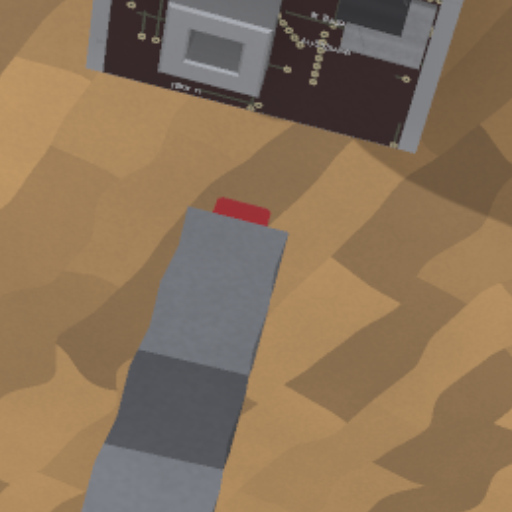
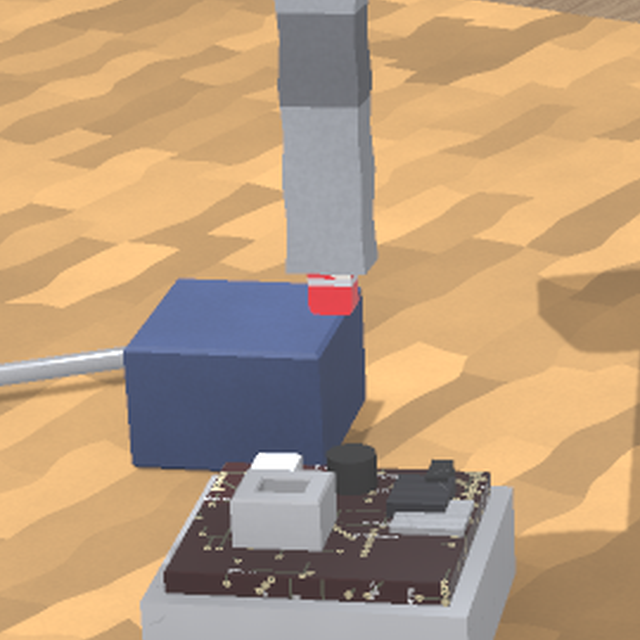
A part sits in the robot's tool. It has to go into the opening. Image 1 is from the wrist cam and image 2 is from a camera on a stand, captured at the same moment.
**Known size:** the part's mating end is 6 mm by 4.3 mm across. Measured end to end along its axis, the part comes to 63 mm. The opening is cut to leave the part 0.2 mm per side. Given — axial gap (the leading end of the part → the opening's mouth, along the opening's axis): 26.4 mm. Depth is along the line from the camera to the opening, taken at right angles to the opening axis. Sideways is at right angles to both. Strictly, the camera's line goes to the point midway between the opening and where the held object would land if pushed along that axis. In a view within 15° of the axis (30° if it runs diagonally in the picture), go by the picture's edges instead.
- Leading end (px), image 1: (242, 215)
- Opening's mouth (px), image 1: (213, 52)
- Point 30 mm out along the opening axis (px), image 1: (157, 212)
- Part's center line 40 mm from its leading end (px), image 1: (160, 476)
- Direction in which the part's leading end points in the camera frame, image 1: [-0.02, -0.62, 0.78]
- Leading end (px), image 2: (334, 311)
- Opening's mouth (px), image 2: (282, 484)
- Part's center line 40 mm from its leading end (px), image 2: (322, 18)
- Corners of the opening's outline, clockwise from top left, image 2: (263, 476), (308, 478), (301, 492), (256, 490)
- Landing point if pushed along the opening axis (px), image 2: (342, 489)
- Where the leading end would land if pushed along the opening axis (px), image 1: (282, 75)
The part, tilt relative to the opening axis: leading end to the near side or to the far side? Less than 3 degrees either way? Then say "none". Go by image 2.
Near side
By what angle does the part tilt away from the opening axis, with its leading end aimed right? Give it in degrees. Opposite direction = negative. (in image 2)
-1
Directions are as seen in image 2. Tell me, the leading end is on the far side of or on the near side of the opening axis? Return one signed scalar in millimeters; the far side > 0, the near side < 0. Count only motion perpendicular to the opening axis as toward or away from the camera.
-3
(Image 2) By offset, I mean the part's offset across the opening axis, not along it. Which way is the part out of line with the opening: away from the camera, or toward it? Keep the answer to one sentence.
It is out of line toward the camera.
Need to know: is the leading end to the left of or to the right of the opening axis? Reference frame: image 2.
Right
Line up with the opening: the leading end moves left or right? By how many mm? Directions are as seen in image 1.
Left, 9 mm
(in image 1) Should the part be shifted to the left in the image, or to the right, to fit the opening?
It should be shifted to the left.
